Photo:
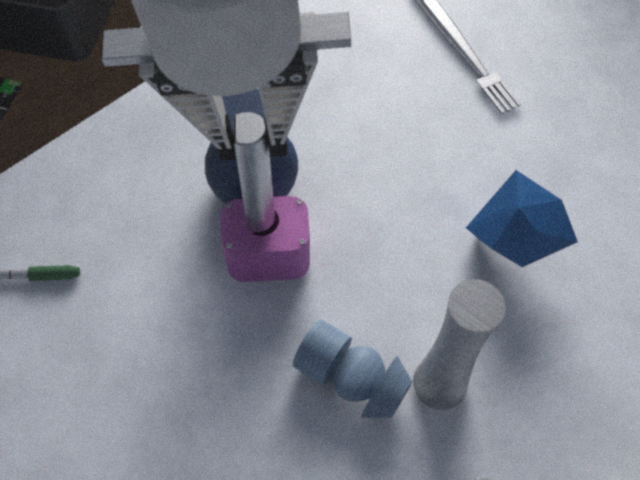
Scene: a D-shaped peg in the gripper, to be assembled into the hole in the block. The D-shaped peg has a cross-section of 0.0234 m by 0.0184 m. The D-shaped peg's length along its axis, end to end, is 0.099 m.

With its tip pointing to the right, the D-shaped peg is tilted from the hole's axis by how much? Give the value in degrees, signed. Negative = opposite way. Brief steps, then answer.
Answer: Tip at (257, 217)
50 mm back along its center line: (252, 176)
If it were straight, that would be at (252, 176)
The difference has a component of 0.0 px to the right
At about 1.64 px/mm, that's 0.0 / 1.64 = 0.0 mm
Its rear end leans asin(0.0 / 50) = 0° that way
Final answer: 0
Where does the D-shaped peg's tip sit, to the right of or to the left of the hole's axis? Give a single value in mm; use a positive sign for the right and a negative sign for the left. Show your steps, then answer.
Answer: Tip at (257, 217), hole at (261, 220)
Gap along the axis ≈ 5.3 mm
Pushed straight in, it lands at (257, 221)
Its miss has a component of 3.9 px to the left
Scale that way ≈ 1.48 px/mm
Offset = 3.9 / 1.48 = 2.6 mm
Final answer: -2.6
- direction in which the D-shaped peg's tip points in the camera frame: [-0.01, 0.48, 0.88]
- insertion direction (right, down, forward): [-0.01, 0.48, 0.88]
